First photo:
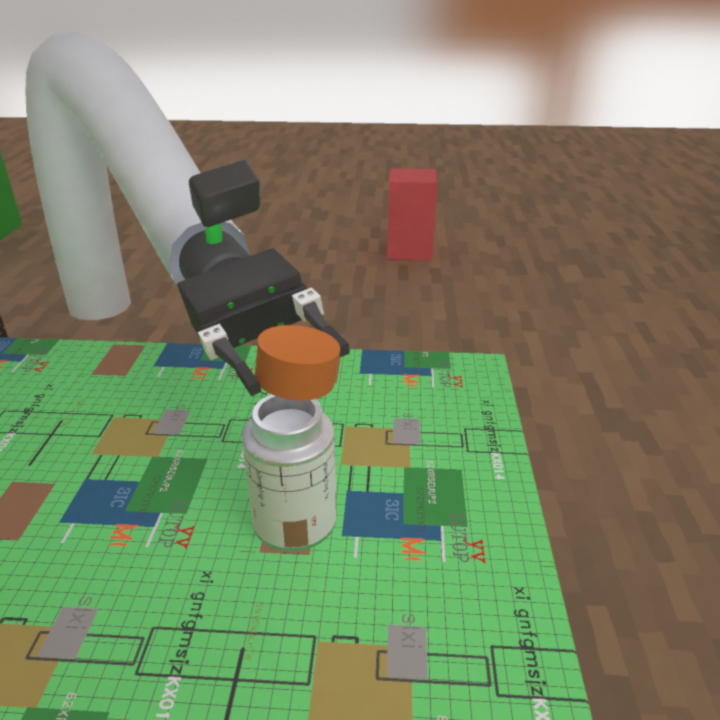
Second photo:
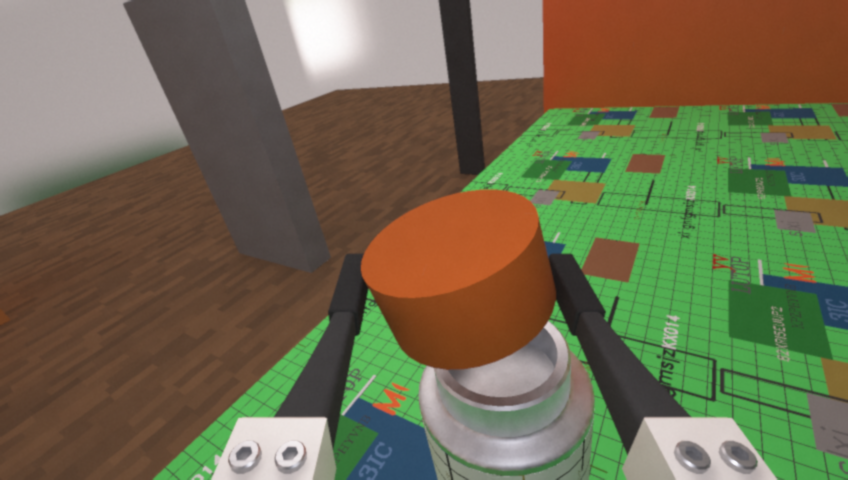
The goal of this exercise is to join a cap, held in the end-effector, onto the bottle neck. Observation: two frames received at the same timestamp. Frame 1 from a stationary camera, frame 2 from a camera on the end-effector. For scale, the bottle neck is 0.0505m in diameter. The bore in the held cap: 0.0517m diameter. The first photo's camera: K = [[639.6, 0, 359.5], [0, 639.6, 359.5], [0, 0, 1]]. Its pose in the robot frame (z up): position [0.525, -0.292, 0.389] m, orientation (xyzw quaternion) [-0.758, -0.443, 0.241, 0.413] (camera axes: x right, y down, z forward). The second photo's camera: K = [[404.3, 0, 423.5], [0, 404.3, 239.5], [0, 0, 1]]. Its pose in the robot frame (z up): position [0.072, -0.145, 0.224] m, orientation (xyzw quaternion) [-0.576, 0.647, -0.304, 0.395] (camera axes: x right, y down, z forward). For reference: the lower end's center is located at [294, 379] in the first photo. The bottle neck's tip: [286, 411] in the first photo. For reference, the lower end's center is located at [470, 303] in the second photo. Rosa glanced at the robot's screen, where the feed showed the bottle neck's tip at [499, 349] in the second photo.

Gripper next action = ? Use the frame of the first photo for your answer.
Tilt the cap's top 10° left and 4° closer to the camera, pivoting on its lower end. Shift the cap 7 mm left and 4 mm closer to the camera. Then push it straight on.
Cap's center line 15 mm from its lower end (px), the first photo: [297, 360]
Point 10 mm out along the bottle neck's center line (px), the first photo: [285, 399]
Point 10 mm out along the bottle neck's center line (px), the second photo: [497, 330]
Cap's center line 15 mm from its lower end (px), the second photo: [458, 268]
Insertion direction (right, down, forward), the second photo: [0.16, 0.85, 0.50]
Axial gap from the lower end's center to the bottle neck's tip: 25 mm
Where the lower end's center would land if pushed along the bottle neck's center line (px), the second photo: [477, 354]
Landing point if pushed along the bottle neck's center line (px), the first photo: [296, 407]

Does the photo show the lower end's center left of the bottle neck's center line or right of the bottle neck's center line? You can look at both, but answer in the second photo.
Left

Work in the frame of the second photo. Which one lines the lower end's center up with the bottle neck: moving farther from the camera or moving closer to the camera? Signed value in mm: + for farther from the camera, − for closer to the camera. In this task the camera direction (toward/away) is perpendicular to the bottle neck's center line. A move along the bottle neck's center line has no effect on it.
1
